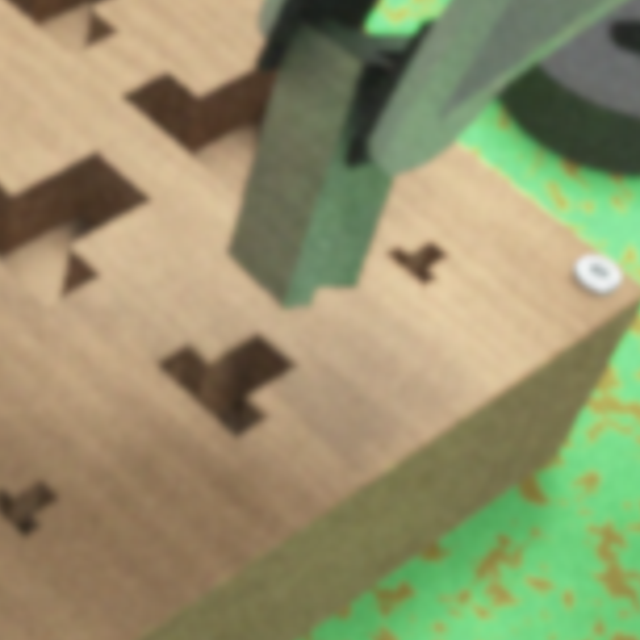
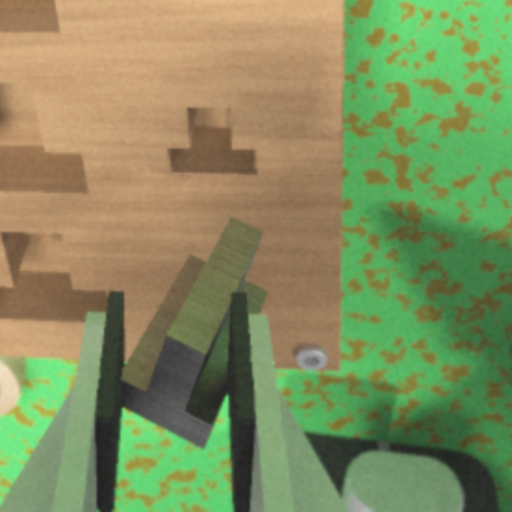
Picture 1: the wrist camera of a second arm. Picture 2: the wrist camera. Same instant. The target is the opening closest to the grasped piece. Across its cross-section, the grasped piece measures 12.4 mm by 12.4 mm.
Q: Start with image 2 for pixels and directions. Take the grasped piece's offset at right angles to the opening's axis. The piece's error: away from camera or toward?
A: Away from the camera.
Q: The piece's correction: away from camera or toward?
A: Toward the camera.
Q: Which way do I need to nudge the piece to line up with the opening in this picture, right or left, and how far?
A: Left, 5.5 mm
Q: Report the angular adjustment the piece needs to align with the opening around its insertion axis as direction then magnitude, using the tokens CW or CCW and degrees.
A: CCW 18
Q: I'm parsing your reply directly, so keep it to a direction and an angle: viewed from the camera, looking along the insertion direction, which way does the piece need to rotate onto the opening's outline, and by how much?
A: counterclockwise 18°
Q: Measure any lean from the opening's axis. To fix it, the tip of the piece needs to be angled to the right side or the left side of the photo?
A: It needs to be angled to the left side.
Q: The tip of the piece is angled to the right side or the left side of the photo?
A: It is angled to the right side.
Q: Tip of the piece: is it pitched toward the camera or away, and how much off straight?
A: Away, 15°
